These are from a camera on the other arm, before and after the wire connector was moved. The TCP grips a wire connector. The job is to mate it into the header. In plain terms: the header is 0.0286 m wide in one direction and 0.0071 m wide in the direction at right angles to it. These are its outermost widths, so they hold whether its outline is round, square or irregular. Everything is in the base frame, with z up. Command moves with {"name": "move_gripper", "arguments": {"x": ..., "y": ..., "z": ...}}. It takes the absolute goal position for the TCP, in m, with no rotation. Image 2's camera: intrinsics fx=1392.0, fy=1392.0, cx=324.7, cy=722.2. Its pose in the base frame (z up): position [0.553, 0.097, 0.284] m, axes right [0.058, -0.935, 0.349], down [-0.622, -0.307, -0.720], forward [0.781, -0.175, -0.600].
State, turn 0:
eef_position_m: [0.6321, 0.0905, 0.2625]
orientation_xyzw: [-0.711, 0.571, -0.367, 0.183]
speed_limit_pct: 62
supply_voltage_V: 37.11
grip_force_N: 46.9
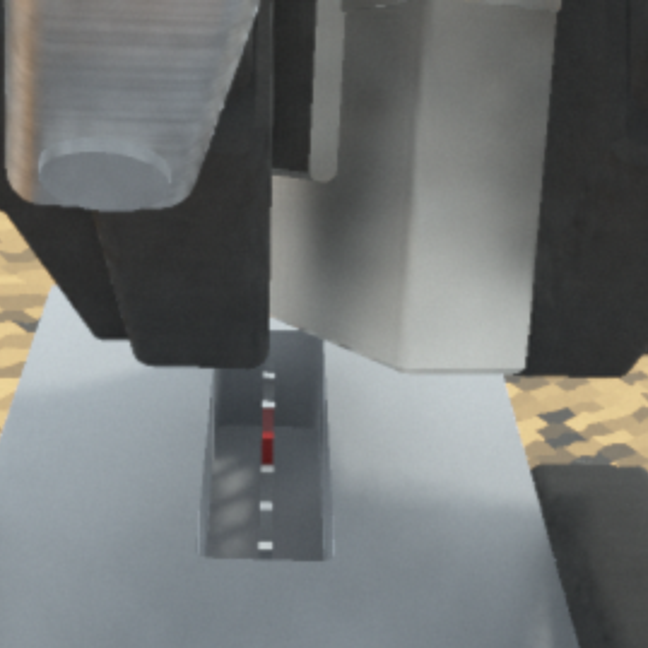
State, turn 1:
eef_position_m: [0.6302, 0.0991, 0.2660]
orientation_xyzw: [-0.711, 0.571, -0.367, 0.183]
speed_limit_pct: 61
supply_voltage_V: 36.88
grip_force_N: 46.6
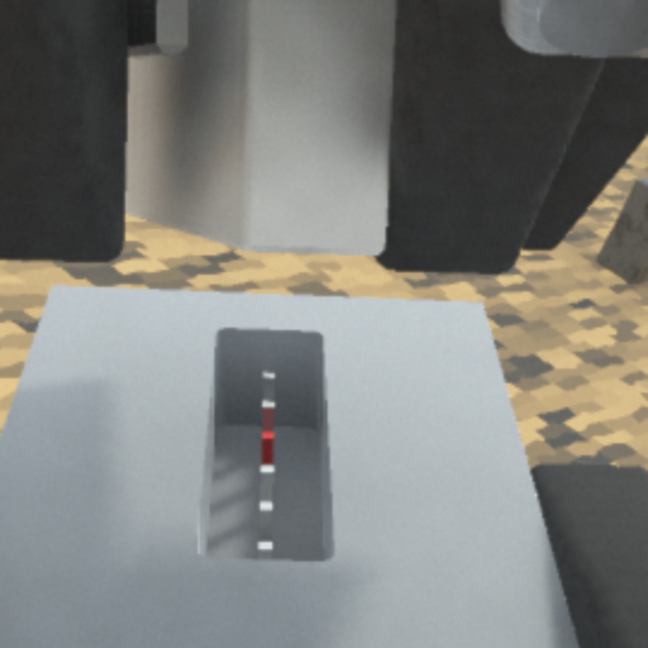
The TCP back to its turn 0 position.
{"name": "move_gripper", "arguments": {"x": 0.6321, "y": 0.0905, "z": 0.2625}}
